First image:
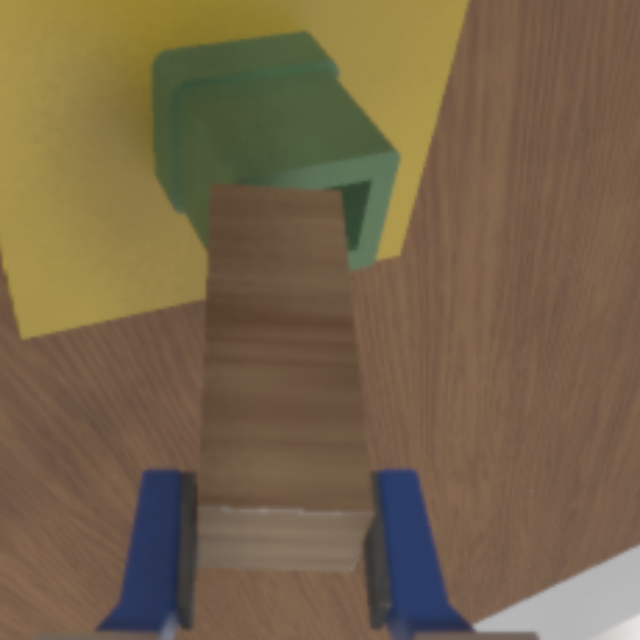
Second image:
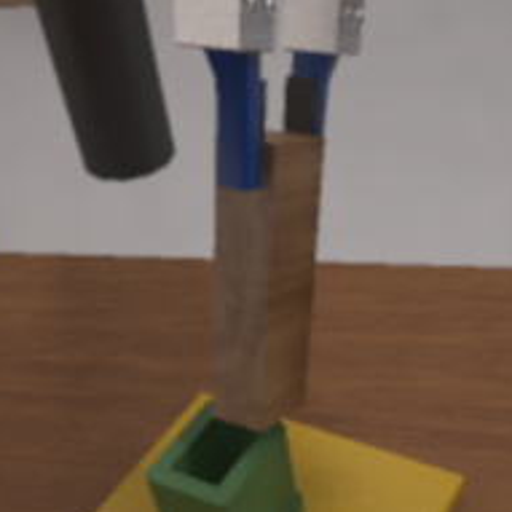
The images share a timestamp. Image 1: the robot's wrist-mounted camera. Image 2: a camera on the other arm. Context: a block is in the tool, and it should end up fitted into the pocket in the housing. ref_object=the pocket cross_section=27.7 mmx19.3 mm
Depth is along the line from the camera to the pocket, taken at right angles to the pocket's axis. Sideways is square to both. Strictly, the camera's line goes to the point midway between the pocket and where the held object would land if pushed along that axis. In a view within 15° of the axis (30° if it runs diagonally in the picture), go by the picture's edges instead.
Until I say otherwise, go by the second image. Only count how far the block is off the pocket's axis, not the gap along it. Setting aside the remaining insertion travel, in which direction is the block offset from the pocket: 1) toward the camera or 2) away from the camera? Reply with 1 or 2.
2

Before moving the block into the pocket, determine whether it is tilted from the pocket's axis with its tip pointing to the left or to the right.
left

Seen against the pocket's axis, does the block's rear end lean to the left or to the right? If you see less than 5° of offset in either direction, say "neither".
right

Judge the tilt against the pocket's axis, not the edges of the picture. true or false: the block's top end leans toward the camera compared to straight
false

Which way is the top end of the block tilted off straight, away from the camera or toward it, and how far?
Away from the camera, 18 degrees

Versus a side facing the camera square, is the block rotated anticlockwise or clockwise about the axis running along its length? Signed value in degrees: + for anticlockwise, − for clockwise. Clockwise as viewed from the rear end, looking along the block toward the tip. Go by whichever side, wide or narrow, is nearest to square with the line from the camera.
-31
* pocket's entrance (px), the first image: (311, 226)
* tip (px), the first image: (271, 224)
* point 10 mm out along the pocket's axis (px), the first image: (330, 253)
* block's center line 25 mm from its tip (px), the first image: (273, 306)
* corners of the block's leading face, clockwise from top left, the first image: (210, 182), (341, 190), (327, 262), (207, 256)
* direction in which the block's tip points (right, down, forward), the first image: [0.00, -0.84, 0.54]
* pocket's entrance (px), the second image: (216, 449)
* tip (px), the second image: (259, 411)
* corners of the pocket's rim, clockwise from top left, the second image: (214, 414), (262, 430), (217, 487), (168, 469)
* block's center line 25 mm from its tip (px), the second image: (263, 334)
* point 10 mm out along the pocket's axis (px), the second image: (210, 427)
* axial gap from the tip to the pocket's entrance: 8.0 mm
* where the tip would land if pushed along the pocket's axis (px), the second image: (263, 429)
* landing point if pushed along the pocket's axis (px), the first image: (257, 202)
